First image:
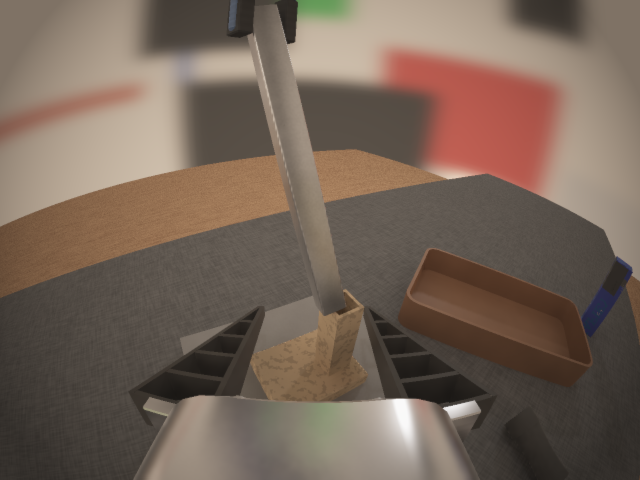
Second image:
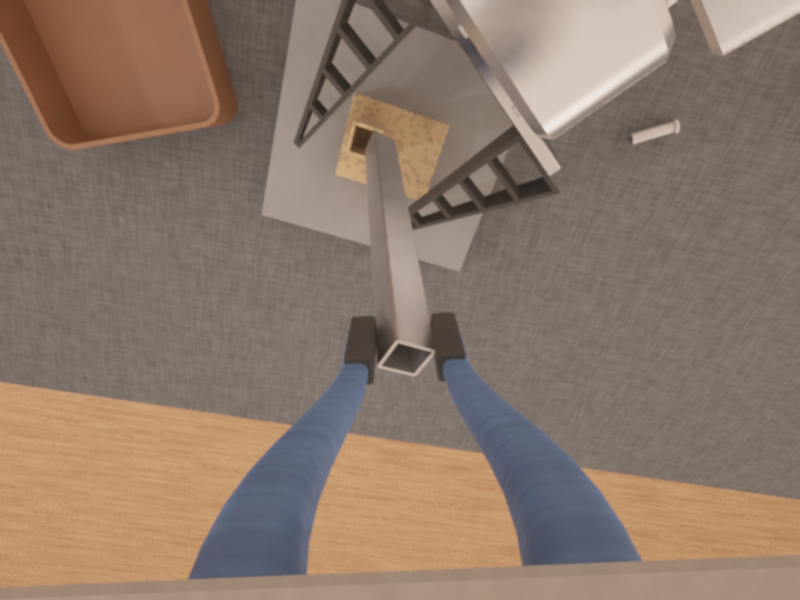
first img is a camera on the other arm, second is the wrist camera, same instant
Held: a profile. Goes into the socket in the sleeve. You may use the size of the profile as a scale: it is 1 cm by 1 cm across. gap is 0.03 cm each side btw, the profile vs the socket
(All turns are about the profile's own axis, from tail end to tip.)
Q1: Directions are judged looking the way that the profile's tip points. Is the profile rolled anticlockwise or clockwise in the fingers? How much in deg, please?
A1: 29.5° clockwise

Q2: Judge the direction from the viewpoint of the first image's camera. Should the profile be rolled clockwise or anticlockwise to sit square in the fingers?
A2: anticlockwise

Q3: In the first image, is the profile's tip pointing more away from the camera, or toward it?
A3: away

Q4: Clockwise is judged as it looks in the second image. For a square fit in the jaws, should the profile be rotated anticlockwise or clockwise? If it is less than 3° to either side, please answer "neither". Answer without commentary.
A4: anticlockwise

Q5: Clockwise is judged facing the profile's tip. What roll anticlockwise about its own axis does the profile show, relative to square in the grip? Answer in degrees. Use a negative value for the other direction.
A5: +29.5
